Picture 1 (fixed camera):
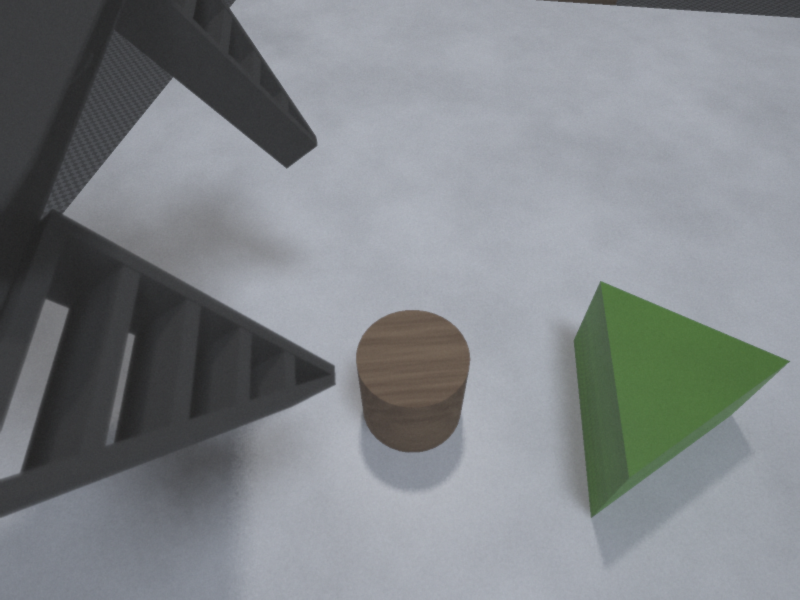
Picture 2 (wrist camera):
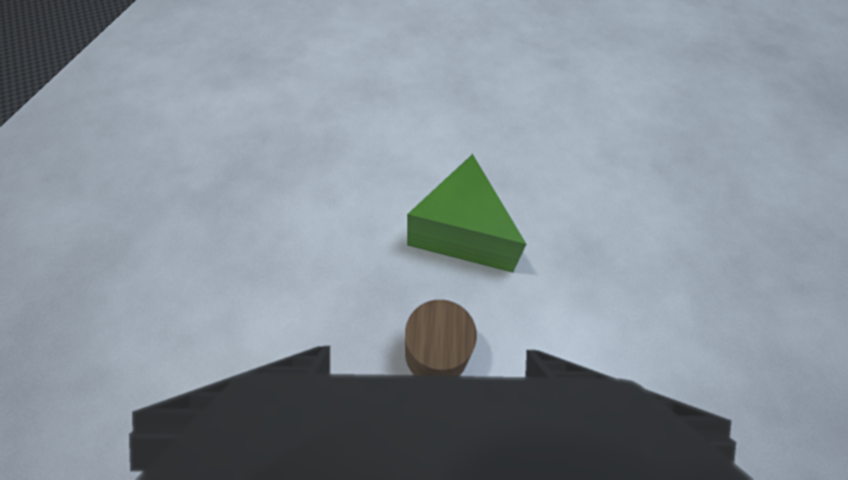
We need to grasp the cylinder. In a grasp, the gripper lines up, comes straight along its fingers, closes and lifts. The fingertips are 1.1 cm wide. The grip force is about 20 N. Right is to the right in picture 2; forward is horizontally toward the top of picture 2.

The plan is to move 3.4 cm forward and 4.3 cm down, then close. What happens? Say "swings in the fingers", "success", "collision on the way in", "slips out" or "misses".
success

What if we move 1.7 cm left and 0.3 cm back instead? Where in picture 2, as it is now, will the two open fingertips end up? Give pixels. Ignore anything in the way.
(277, 371) and (475, 374)

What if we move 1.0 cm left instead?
(301, 361) and (497, 364)

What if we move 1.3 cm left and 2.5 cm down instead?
(304, 378) and (476, 381)

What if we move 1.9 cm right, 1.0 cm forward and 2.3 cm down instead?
(390, 351) and (557, 354)
